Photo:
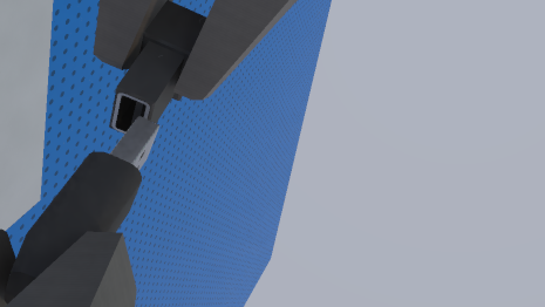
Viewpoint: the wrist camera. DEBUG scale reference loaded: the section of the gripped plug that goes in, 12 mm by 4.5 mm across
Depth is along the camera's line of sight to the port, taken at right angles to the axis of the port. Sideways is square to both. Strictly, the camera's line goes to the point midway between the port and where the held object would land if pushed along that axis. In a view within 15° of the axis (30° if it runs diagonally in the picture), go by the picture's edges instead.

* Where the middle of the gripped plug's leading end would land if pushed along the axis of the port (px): [148, 129]
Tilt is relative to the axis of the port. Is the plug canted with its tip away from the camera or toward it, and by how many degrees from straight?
Tip away from the camera, 8°
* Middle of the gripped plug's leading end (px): [143, 137]
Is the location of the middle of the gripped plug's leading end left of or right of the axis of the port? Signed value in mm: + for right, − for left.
+4
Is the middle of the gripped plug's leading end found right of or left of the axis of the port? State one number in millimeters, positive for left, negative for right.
-4
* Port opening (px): [130, 116]
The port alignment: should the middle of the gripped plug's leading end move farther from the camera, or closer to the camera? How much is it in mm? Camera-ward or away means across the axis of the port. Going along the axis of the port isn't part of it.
1 mm closer
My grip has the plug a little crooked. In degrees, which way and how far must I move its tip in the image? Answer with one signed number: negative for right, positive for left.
3°
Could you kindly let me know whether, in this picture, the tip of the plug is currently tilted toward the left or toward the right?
The tip is tilted toward the right.
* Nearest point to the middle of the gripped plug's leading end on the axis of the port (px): [125, 124]
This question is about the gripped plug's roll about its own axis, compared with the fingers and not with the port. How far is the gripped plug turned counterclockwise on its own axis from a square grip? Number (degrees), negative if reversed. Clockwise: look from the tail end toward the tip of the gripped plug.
-28
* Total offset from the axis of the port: 4 mm
